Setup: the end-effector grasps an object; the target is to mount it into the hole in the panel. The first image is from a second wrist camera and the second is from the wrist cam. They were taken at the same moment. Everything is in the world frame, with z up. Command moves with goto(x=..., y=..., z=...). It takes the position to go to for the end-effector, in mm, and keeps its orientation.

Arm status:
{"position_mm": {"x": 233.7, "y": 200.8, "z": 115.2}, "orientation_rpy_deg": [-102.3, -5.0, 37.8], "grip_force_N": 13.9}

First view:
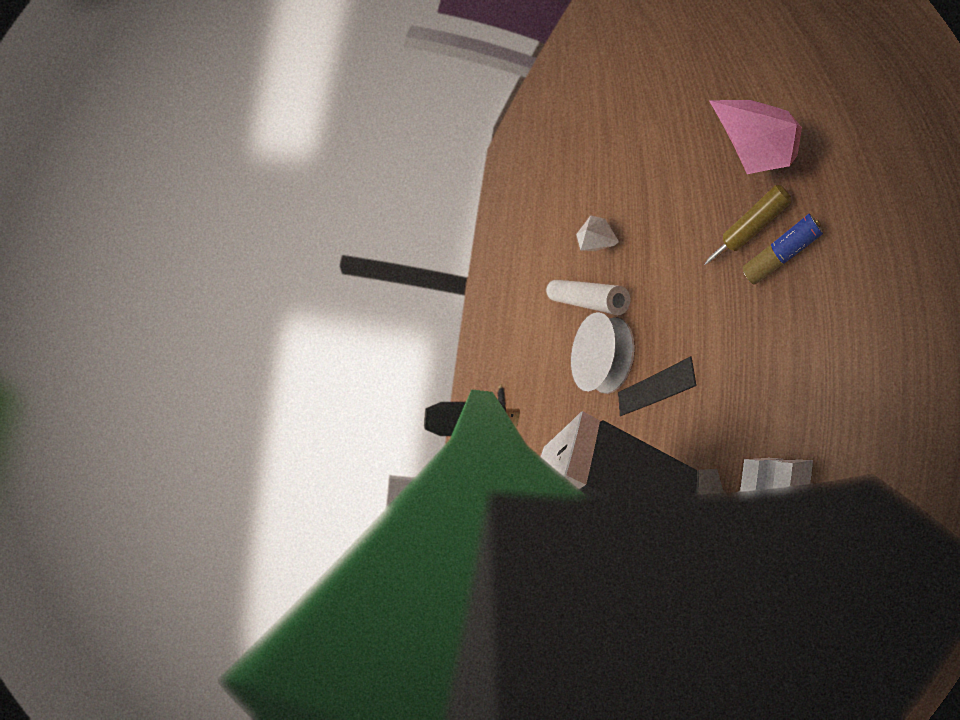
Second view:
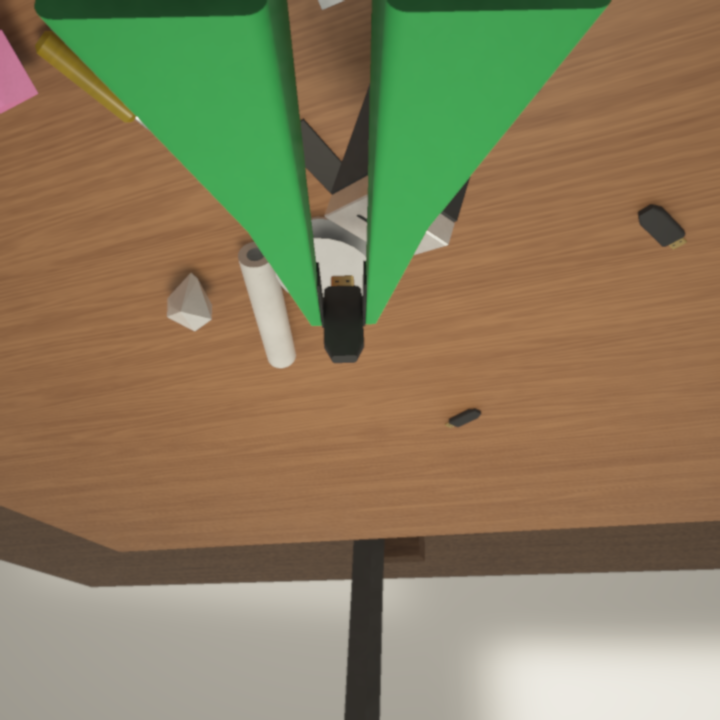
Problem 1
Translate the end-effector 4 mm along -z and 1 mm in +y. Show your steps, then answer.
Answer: Now at {"x": 233.7, "y": 200.8, "z": 115.2}
Move by {"x": 0.0, "y": 1.0, "z": -4.0}
x: 233.7 + 0.0 = 233.7
y: 200.8 + 1.0 = 201.8
z: 115.2 - 4.0 = 111.2
Answer: goto(x=233.7, y=201.8, z=111.2)
